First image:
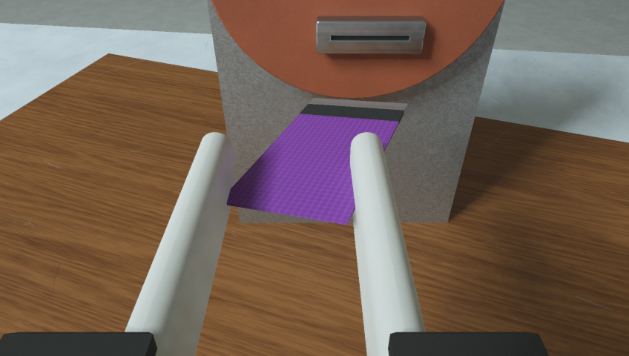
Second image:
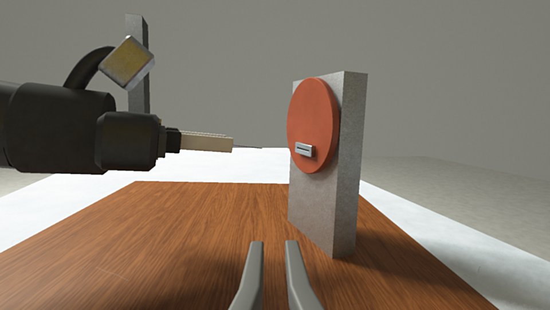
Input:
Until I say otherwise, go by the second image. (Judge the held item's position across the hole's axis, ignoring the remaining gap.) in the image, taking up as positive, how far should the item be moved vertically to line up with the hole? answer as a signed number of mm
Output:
-1 mm
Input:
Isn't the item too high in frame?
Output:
Yes
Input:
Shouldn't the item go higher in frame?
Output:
No
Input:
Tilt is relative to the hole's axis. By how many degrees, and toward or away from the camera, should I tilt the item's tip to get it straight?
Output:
20.5 degrees, away from the camera.
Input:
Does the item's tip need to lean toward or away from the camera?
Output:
It needs to lean away from the camera.
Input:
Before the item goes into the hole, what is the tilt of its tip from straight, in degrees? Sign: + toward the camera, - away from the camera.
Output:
+20.5°
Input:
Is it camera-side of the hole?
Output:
No.
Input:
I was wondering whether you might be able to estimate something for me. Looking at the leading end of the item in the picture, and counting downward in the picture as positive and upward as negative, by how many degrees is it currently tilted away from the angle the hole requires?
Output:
+7.6°
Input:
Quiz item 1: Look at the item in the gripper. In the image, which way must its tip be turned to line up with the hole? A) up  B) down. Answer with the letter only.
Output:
A
